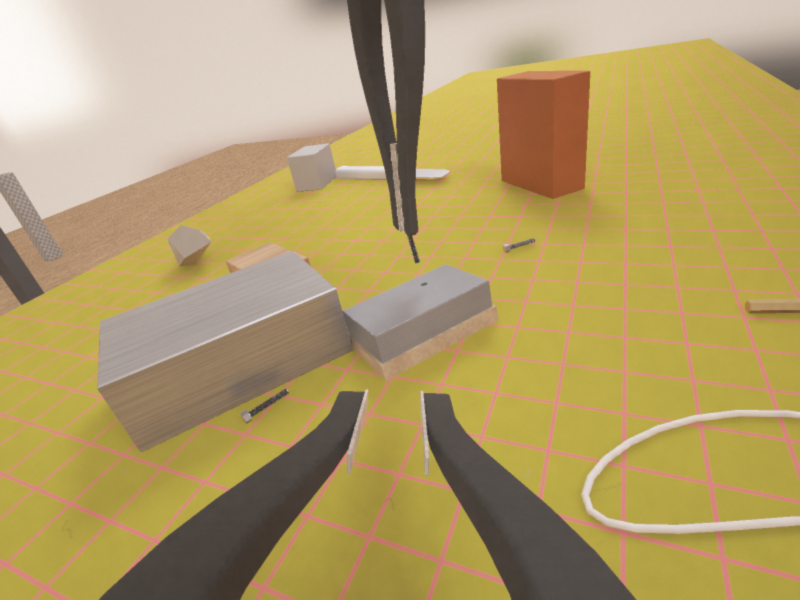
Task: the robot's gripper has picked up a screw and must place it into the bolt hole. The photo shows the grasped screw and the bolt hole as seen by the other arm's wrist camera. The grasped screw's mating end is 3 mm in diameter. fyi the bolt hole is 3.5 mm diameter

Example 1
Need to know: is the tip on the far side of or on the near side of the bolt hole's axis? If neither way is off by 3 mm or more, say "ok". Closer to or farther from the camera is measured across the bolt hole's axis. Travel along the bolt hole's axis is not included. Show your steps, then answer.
Tip at (417, 262), bolt hole at (424, 284)
Gap along the axis ≈ 12.2 mm
Pushed straight in, it lands at (422, 285)
Its miss has a component of 0.8 px to the near side
Scale that way ≈ 0.85 px/mm
Offset = 0.8 / 0.85 = 0.9 mm
Final answer: ok
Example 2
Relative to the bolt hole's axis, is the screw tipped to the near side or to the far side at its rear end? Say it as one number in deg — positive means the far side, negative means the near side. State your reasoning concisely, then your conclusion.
Tip at (417, 262)
10 mm back along its center line: (411, 243)
If it were straight, that would be at (413, 243)
The difference has a component of 1.6 px to the far side
At about 0.7 px/mm, that's 1.6 / 0.7 = 2.3 mm
Its rear end leans asin(2.3 / 10) = 13° that way, so its tip points to the near side
Final answer: 13
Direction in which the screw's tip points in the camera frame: [0.29, 0.93, 0.21]
